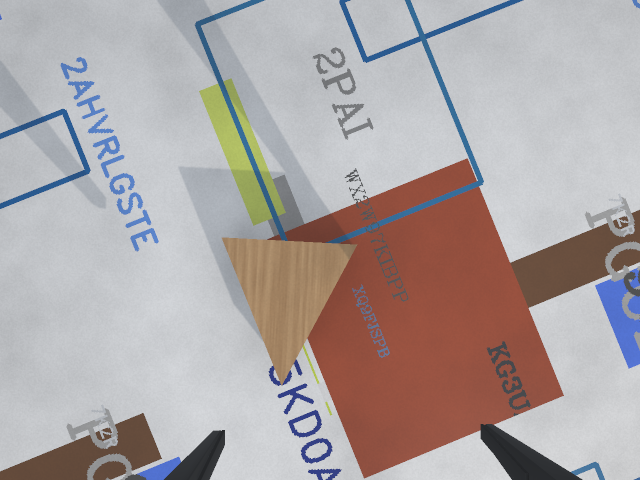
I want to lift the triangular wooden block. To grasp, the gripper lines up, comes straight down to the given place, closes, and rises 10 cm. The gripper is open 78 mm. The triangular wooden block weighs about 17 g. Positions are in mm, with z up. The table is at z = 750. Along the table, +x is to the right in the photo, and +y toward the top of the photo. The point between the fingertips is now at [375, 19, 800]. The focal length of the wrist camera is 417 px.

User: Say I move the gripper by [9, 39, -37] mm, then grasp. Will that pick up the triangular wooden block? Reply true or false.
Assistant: false

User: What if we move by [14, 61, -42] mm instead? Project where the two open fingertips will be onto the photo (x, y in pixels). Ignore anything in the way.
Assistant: [282, 238] and [473, 235]

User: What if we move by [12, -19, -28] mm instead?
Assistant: [274, 452] and [482, 447]
